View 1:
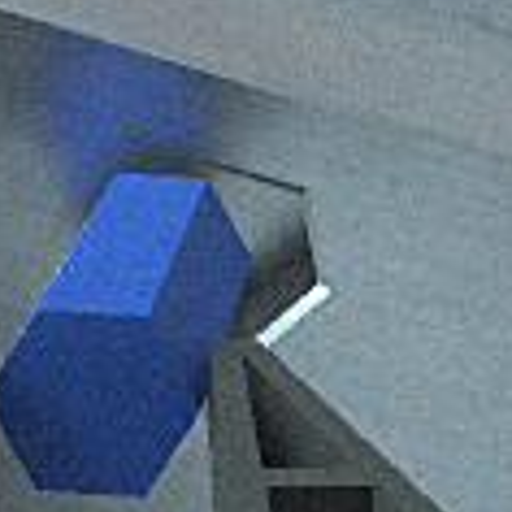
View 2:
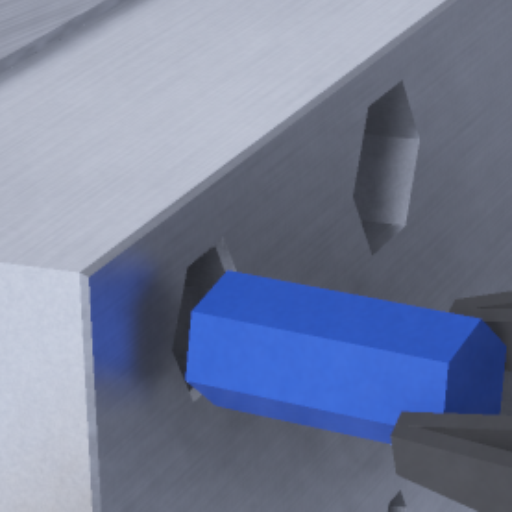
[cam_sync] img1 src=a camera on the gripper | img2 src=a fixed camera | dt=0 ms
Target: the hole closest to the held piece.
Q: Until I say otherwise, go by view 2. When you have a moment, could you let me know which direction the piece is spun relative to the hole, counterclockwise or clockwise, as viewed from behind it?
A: Counterclockwise
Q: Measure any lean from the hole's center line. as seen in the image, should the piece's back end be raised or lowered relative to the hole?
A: it should be raised.
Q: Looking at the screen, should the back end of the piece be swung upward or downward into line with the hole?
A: upward
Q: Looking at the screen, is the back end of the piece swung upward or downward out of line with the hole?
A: downward
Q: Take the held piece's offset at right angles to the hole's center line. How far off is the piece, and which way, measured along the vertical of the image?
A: 1.7 mm toward the bottom
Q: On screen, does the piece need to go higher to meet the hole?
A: Yes
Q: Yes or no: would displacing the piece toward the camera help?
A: No
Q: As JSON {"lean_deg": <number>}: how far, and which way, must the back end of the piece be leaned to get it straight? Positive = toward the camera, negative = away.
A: {"lean_deg": -7.5}
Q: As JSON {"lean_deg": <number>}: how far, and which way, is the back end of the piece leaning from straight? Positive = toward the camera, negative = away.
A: {"lean_deg": 7.5}
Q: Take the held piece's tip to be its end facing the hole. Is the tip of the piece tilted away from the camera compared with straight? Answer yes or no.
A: yes
